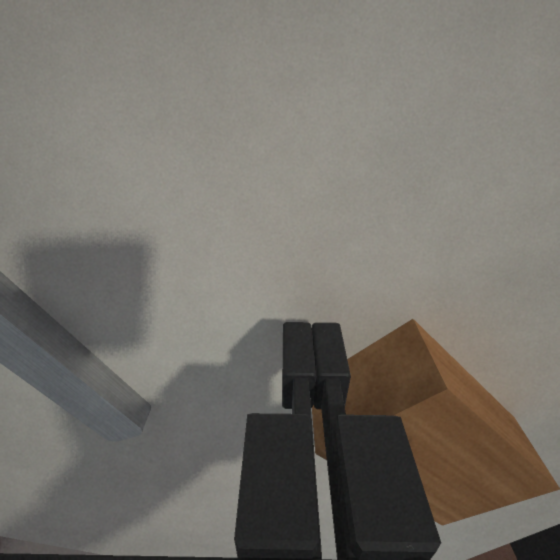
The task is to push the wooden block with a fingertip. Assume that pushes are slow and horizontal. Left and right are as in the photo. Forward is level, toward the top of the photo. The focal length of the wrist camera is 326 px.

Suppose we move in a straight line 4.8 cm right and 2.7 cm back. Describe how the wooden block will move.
It slides, and turns clockwise by about 20° (seen from above).

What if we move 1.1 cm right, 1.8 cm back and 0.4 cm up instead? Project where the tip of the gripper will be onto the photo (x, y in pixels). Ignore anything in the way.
[339, 383]

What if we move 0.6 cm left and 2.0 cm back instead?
[292, 377]

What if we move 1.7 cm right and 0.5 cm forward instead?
[363, 328]
